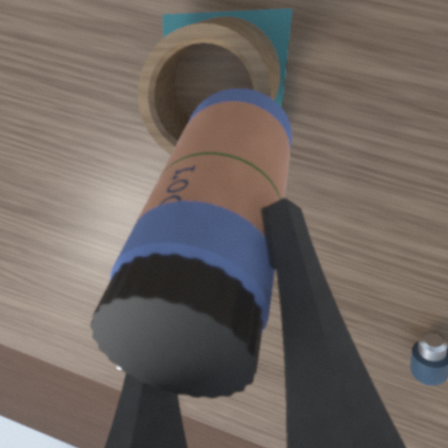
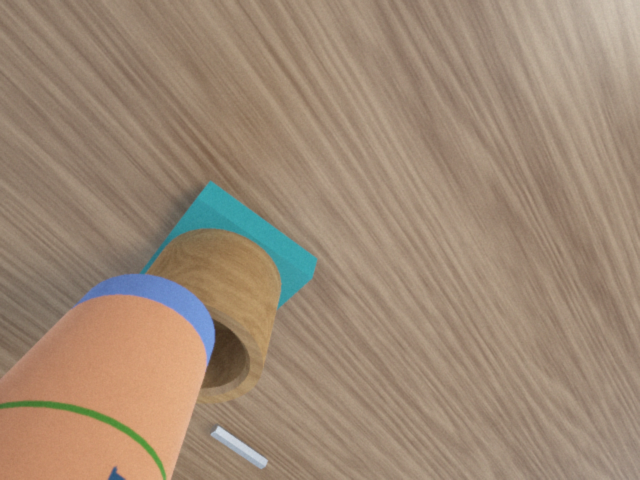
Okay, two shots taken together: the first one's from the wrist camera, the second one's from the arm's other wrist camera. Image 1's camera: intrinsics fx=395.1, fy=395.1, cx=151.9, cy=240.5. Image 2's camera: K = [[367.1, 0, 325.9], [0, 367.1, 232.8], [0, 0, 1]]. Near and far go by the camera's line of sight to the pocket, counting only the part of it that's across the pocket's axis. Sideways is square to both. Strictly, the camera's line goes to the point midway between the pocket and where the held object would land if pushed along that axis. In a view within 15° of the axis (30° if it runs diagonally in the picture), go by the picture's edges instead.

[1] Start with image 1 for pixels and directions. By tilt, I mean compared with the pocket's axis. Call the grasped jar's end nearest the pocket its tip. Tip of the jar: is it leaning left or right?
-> Left.
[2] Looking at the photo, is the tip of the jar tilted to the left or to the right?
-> To the left.
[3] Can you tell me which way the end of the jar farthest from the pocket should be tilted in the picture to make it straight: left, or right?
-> Left
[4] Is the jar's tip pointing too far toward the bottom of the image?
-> No
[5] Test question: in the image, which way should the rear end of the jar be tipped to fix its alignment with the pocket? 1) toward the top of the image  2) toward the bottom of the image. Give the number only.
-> 1
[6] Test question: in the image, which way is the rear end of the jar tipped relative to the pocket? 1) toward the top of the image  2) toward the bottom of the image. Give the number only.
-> 2
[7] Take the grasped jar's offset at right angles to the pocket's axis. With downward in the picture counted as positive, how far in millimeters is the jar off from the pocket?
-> +10.6 mm
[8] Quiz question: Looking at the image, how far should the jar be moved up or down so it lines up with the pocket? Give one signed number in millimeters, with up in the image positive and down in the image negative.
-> +10.6 mm
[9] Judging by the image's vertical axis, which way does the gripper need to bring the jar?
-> Up
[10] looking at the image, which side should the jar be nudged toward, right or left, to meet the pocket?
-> left
